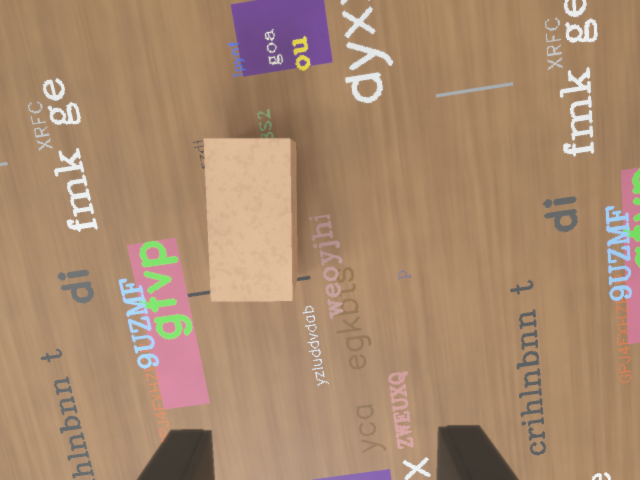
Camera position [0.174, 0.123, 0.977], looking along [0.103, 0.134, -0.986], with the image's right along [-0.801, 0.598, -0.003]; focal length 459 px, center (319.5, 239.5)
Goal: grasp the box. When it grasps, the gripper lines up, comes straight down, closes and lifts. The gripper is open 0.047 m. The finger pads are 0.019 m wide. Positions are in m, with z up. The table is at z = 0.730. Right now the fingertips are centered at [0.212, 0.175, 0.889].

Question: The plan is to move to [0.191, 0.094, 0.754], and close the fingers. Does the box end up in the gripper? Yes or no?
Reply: Yes

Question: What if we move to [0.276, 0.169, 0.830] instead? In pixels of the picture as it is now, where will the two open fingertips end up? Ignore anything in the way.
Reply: [98, 445] and [232, 443]

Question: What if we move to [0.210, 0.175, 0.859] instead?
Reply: [245, 394] and [415, 391]

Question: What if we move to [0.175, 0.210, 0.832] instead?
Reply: [404, 373] and [544, 371]
